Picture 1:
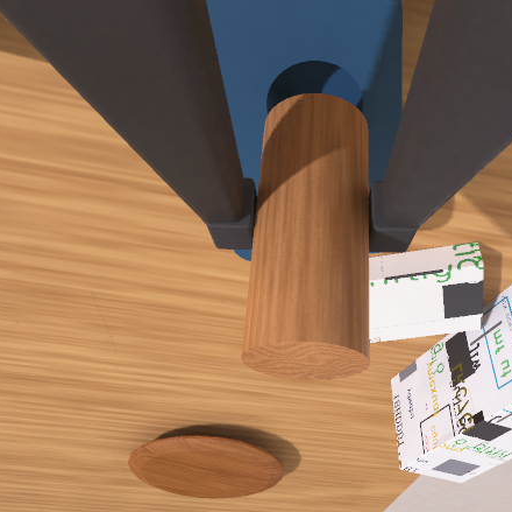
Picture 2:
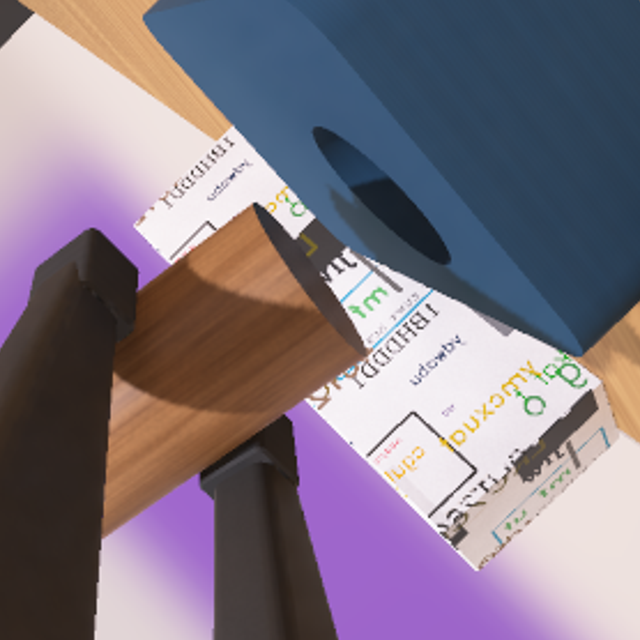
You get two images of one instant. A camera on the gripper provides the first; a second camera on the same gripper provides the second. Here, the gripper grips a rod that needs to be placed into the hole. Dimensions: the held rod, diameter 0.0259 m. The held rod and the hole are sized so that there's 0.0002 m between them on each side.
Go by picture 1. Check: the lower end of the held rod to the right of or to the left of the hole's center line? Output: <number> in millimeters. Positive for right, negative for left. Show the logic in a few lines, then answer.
Tip at (316, 131), hole at (314, 107)
Gap along the axis ≈ 14.7 mm
Pushed straight in, it lands at (316, 100)
Its miss has a component of 1.4 px right
Scale that way ≈ 3.7 px/mm
Offset = 1.4 / 3.7 = 0.4 mm
Final answer: 0.4
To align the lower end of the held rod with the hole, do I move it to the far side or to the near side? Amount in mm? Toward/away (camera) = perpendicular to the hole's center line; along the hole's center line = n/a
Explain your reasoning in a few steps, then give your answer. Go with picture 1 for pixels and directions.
Picture 1: tip at (316, 131), hole at (314, 107)
Picture 2: tip at (311, 278), hole at (380, 196)
Let g be the gap along the axis, d the offset away from picture 1's camera, and s the offset to the right in picture 1
s ≈ 0.4 mm
In picture 1 it looks 5.9 mm out along the axis: 0.53 g + 0.85 d = 5.9
In picture 2 it looks 14.1 mm out along the axis: 0.98 g + 0.16 d + 0.09 s = 14.1
Solving: g = 14.7 mm, d = -2.2 mm
Final answer: 2.2 mm to the far side
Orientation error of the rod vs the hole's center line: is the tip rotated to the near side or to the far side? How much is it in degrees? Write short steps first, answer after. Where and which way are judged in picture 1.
Tip at (316, 131)
50 mm back along its center line: (307, 317)
If it were straight, that would be at (315, 284)
The difference has a component of 39.1 px to the far side
At about 3.09 px/mm, that's 39.1 / 3.09 = 12.7 mm
Its tail end leans asin(12.7 / 50) = 15° that way, so its tip points to the near side
Final answer: 15° to the near side
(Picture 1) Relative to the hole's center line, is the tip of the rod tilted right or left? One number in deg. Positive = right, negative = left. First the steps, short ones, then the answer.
Tip at (316, 131)
50 mm back along its center line: (307, 317)
If it were straight, that would be at (315, 284)
The difference has a component of 8.4 px left
At about 4.99 px/mm, that's 8.4 / 4.99 = 1.7 mm
Its tail end leans asin(1.7 / 50) = 2° that way, so its tip points right
Final answer: 2
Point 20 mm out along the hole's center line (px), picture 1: (314, 151)
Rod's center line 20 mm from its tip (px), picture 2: (195, 362)
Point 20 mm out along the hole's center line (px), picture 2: (275, 299)
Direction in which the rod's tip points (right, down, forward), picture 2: [0.78, -0.57, -0.27]
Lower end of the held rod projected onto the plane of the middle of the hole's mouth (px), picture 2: (389, 201)
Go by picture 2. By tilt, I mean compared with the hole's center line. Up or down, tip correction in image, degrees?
Up 8°
